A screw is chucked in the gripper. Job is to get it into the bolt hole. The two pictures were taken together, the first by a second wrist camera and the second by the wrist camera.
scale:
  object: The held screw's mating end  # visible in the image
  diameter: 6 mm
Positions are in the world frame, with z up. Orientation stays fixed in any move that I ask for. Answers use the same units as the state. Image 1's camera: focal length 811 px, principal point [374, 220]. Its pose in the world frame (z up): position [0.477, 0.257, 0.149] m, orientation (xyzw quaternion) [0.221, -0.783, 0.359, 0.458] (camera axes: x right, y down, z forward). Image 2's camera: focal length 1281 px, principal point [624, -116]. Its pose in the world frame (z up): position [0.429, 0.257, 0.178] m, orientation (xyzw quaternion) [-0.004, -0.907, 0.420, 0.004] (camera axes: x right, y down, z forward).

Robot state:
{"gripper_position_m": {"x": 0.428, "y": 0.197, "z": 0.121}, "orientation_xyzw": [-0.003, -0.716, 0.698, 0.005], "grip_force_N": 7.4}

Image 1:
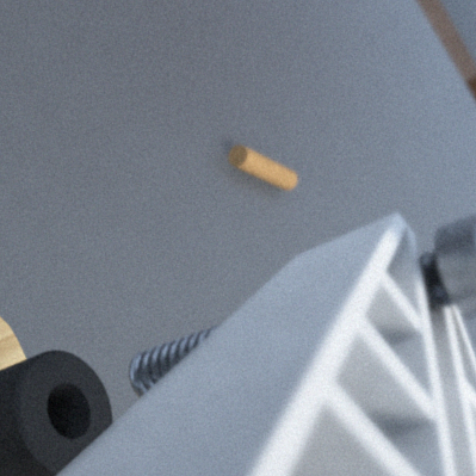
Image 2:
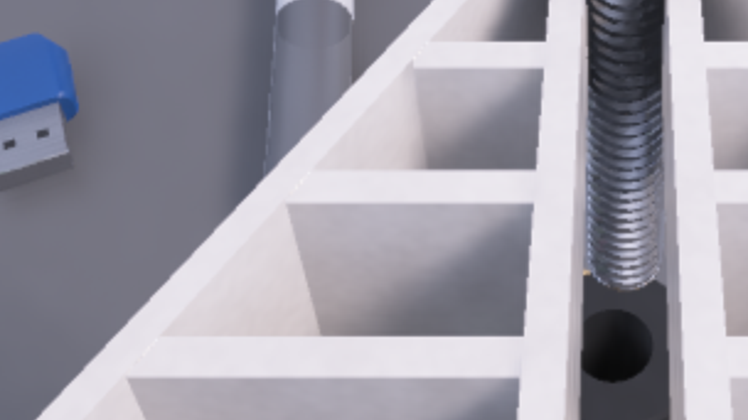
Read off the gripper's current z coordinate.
0.121 m
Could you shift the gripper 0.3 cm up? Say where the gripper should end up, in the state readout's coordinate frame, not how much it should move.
{"x": 0.428, "y": 0.197, "z": 0.124}
